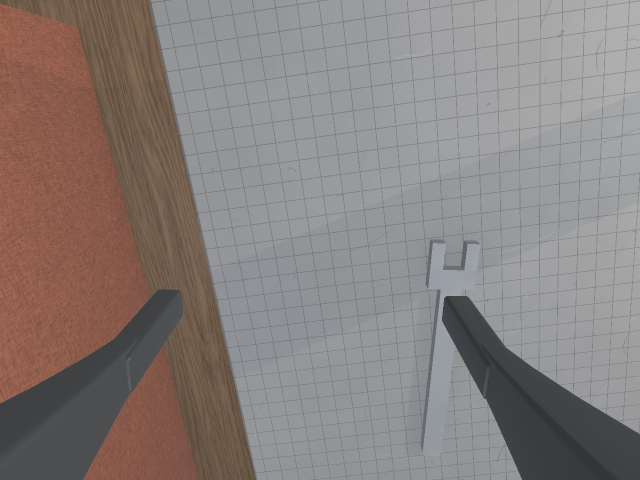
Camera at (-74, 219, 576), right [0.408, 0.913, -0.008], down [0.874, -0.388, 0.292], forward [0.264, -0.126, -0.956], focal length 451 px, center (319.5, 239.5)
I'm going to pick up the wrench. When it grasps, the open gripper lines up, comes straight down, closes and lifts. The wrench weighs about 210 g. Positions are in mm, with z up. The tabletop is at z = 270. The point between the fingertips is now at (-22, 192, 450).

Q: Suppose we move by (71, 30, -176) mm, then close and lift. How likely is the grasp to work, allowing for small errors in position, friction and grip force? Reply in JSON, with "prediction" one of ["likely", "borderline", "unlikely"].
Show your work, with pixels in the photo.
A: Open fingertips: (342, 265) and (453, 268)
Their height above the table: 4 mm
Way in: a finger hits the wrench at (465, 270).
Answer: {"prediction": "unlikely"}

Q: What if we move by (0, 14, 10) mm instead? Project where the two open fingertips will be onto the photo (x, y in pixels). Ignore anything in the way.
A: (216, 299) and (499, 305)

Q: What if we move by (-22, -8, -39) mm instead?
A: (166, 219) and (375, 223)
